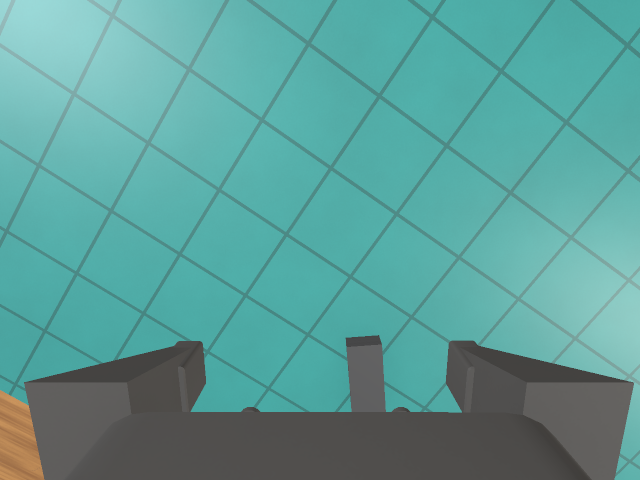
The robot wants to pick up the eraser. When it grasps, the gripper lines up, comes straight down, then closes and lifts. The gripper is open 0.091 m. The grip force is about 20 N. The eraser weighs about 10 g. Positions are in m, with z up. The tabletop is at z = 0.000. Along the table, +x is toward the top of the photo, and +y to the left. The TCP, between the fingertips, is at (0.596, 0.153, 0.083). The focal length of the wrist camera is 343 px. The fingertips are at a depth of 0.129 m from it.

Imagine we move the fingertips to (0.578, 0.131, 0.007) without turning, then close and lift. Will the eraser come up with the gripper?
No

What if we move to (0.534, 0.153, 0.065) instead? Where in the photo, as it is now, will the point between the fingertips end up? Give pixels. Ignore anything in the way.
(324, 460)

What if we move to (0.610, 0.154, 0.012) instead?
(322, 271)

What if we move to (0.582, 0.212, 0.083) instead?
(172, 393)

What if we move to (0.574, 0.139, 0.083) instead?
(361, 414)

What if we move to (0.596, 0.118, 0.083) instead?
(418, 364)

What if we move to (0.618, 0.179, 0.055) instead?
(265, 282)

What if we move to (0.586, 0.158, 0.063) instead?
(314, 358)

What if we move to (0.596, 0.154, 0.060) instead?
(321, 333)
